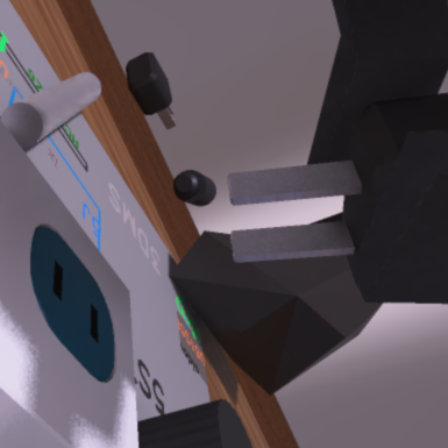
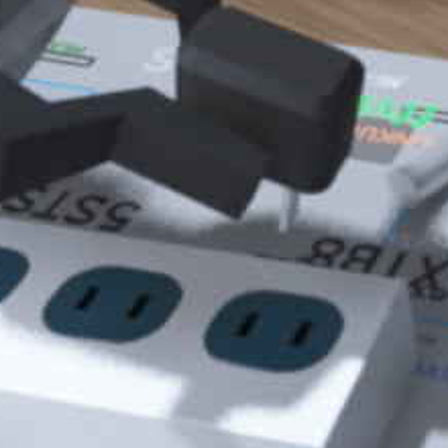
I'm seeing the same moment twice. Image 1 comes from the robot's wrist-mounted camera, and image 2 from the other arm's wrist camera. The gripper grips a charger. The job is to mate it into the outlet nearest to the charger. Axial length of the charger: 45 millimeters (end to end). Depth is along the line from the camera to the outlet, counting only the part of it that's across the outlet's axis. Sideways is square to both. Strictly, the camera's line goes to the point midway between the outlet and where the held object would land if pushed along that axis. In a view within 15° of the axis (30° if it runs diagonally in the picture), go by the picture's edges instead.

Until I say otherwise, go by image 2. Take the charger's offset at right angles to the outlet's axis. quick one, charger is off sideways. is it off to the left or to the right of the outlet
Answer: to the right

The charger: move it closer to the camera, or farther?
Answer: Closer

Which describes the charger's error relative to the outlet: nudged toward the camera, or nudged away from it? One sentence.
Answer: It's nudged away from the camera.

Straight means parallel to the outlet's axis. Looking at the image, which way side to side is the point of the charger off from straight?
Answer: Left

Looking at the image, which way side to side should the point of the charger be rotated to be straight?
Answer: Right

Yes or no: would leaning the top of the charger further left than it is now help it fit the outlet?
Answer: yes

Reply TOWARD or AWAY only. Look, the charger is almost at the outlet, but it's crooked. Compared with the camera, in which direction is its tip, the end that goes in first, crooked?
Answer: AWAY

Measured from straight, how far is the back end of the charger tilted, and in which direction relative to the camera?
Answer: 14°, toward the camera

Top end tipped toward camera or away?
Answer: toward
